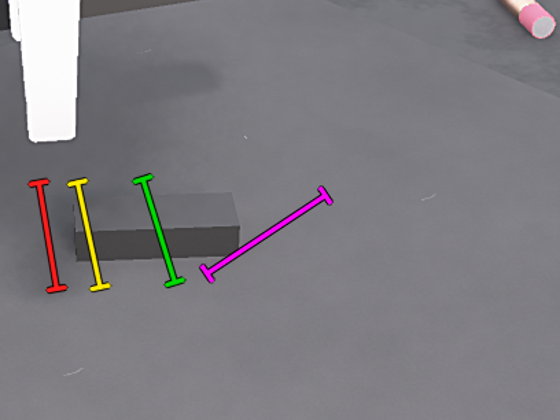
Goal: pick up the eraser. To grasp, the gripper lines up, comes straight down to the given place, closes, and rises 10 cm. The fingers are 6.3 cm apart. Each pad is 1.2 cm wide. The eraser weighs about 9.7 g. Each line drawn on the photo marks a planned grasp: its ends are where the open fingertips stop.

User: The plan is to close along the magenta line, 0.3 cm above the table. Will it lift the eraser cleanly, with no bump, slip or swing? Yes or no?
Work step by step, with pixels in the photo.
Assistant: Open fingertips: (207, 273) and (325, 195)
Way in: clear.
The fingers overlap it by 0.8 cm from their tips.
They only catch its edge, so the first finger pushes it aside.
Answer: No
